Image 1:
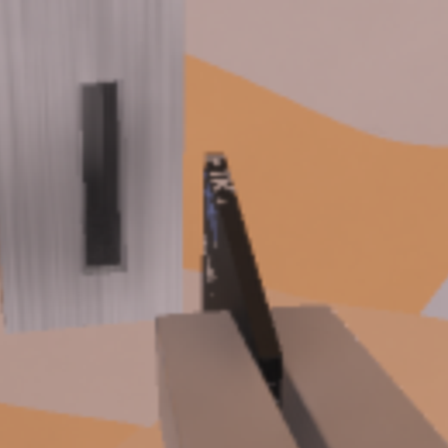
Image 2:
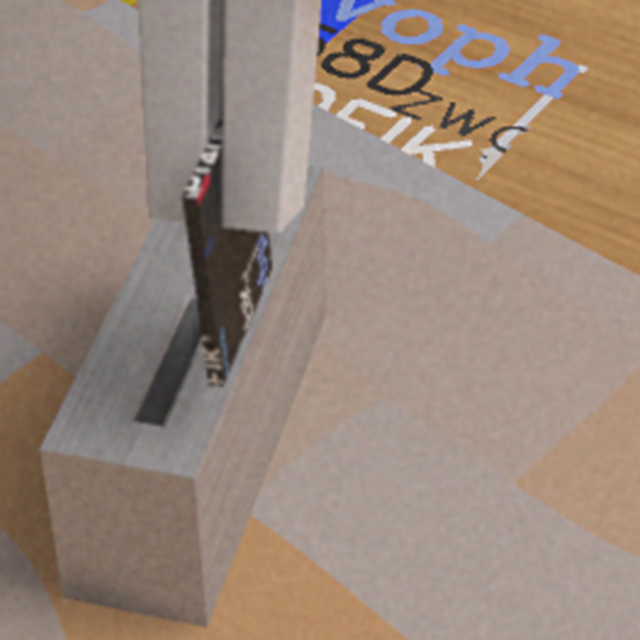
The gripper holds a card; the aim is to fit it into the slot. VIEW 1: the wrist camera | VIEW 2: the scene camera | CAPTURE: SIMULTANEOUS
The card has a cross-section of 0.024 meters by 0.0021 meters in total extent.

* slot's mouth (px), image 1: [102, 181]
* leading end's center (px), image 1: [211, 240]
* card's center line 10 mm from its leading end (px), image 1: [227, 299]
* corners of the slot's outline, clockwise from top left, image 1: [81, 88], [118, 84], [121, 267], [87, 271]
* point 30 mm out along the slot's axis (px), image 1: [147, 354]
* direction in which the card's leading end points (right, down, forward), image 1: [0.01, -0.55, 0.83]
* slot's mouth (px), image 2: [176, 356]
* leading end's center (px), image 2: [241, 326]
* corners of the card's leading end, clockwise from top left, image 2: [258, 267], [272, 269], [223, 388], [208, 386]
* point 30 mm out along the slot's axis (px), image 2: [161, 189]
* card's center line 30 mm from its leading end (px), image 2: [219, 149]
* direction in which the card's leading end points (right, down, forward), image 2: [0.11, 0.75, 0.65]
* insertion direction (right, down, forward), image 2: [0.06, 0.75, 0.65]
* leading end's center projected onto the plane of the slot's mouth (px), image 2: [244, 379]
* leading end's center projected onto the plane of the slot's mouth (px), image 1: [193, 187]
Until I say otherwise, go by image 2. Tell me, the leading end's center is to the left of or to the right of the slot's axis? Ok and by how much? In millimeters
right, 9.3 mm
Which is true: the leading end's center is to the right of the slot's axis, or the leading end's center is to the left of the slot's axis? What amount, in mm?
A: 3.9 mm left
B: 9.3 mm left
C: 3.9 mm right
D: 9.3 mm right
D
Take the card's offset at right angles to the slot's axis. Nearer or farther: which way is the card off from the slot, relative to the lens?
Nearer
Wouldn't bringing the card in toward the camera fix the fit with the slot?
No
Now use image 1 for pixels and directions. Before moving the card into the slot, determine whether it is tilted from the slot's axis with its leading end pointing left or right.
right
